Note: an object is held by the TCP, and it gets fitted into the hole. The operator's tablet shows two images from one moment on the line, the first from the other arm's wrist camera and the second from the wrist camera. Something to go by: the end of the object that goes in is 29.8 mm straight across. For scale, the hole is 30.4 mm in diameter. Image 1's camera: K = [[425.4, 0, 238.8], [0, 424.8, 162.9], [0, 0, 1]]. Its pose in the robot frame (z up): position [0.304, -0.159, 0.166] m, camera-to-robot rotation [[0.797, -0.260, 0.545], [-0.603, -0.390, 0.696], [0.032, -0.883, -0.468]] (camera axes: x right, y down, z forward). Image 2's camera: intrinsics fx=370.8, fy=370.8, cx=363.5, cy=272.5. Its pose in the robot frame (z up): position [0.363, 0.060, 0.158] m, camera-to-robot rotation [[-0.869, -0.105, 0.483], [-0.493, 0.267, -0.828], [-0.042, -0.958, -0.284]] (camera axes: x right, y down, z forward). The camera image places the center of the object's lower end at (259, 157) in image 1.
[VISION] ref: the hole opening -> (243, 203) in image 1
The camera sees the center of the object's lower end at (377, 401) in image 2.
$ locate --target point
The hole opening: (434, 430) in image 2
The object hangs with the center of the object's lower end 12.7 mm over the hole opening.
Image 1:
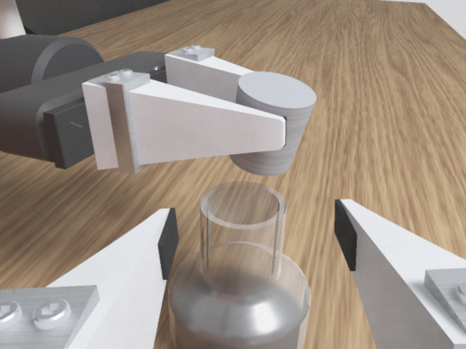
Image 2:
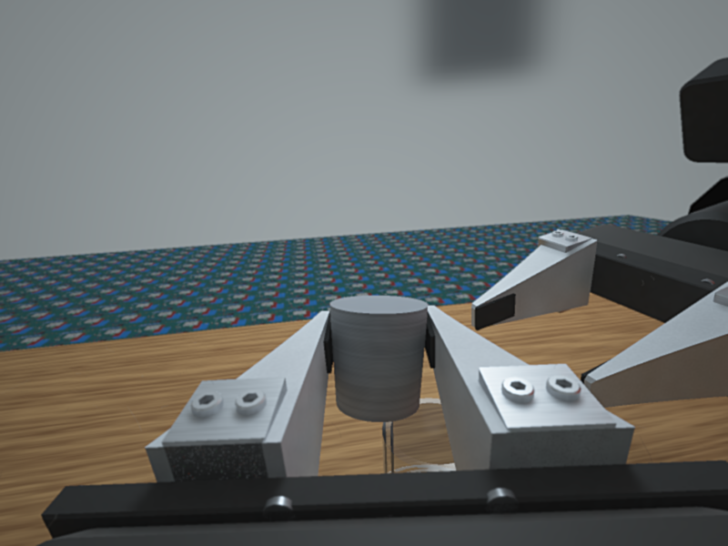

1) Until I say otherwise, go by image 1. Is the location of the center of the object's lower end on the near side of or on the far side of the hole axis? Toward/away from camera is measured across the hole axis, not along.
Far side
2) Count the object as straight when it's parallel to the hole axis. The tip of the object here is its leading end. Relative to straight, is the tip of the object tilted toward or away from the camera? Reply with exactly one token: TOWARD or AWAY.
AWAY
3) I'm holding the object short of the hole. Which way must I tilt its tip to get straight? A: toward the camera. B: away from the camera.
A
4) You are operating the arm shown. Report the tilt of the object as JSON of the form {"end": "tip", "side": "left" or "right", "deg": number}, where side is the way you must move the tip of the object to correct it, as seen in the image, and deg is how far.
{"end": "tip", "side": "right", "deg": 9}
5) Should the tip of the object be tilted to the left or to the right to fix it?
The tip should be tilted to the right.
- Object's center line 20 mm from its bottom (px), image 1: (270, 117)
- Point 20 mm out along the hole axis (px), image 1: (245, 160)
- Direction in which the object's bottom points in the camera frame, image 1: [-0.18, 0.81, 0.56]
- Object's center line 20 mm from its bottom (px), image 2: (378, 343)
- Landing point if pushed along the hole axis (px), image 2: (378, 433)
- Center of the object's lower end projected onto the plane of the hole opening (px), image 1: (258, 181)
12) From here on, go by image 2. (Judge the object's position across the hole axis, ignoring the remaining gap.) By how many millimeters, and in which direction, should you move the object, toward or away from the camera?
3 mm away from the camera
